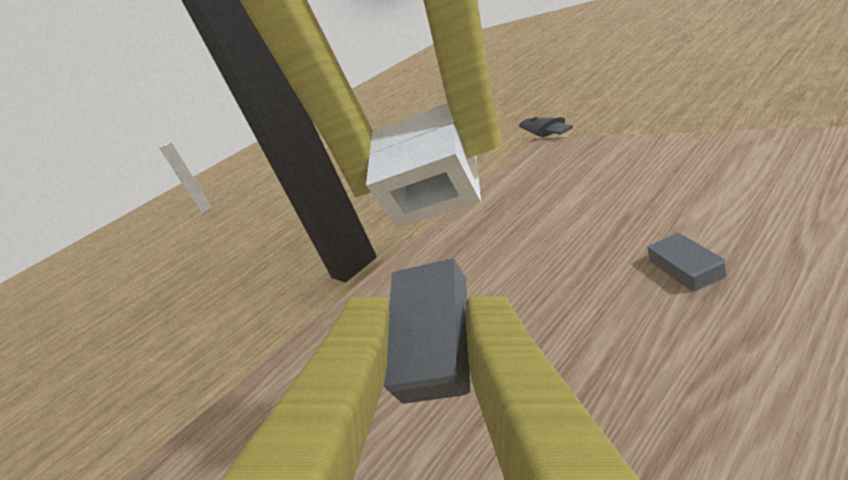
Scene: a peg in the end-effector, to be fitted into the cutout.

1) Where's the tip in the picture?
(429, 272)
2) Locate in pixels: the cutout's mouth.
(424, 193)
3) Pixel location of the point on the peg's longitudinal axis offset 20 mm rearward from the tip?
(427, 347)
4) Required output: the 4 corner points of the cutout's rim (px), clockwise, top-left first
(389, 191), (445, 171), (459, 196), (404, 213)
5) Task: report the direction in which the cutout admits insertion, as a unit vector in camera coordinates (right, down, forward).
[0.01, -0.75, 0.66]
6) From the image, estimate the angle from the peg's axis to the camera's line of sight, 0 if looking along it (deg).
54.1
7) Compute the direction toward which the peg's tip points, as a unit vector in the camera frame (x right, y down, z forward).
[0.03, -0.77, 0.64]
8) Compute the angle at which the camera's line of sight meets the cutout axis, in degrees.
43.4
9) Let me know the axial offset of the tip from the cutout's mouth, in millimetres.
25.6
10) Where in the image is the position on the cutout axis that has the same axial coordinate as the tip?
(424, 268)
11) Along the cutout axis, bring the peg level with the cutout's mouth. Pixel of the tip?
(428, 198)
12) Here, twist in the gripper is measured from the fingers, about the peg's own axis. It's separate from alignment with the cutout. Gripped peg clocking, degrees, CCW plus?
+22.3°
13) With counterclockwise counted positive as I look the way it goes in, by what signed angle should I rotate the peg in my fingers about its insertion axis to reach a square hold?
-22.3°
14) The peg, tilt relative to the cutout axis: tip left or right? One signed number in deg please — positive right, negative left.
+1.2
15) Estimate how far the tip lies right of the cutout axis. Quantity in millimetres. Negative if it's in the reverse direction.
+1.2
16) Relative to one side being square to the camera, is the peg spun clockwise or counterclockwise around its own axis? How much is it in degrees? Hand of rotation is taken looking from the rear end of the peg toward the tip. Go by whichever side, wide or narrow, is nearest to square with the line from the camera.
22.9° counterclockwise
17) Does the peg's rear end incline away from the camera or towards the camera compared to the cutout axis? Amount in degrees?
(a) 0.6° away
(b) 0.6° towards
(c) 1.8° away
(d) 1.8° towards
c
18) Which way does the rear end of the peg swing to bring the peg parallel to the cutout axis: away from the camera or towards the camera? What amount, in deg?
1.8° towards
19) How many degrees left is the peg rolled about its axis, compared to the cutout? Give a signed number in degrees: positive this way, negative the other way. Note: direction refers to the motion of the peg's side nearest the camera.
-2.0
